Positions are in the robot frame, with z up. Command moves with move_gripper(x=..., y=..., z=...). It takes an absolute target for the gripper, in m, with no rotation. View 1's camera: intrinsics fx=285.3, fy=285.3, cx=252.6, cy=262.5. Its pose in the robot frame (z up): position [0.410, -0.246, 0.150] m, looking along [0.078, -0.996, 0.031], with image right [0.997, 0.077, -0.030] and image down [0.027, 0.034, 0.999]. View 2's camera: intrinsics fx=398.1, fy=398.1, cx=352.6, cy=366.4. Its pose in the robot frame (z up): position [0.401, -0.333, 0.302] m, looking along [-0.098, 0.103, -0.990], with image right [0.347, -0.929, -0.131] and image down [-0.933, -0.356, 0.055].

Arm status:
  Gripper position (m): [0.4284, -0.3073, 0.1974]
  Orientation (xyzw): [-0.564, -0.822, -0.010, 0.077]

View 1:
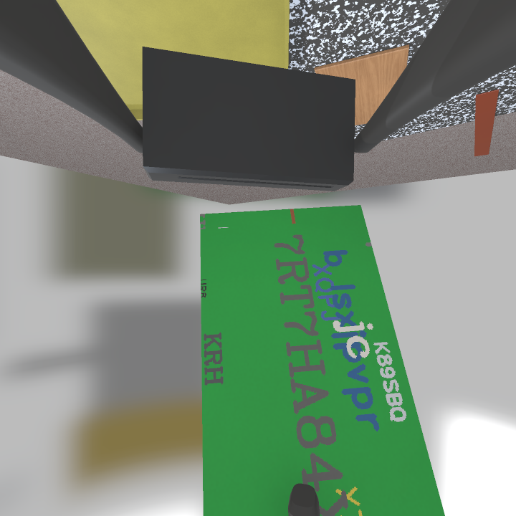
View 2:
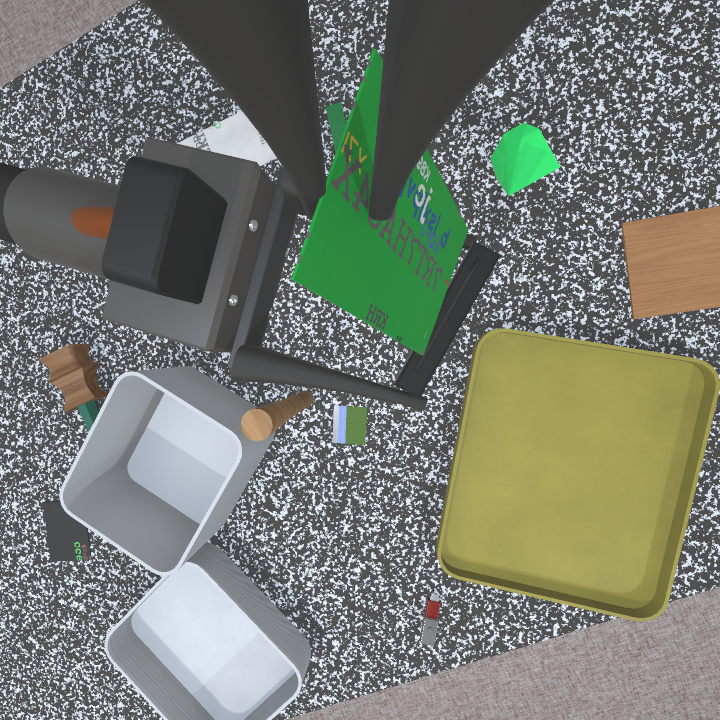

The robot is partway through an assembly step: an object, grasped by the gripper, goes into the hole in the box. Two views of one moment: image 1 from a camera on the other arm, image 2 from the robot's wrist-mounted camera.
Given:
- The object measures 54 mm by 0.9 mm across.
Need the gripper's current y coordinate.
-0.3073 m

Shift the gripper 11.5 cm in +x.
move_gripper(x=0.5434, y=-0.3073, z=0.1974)
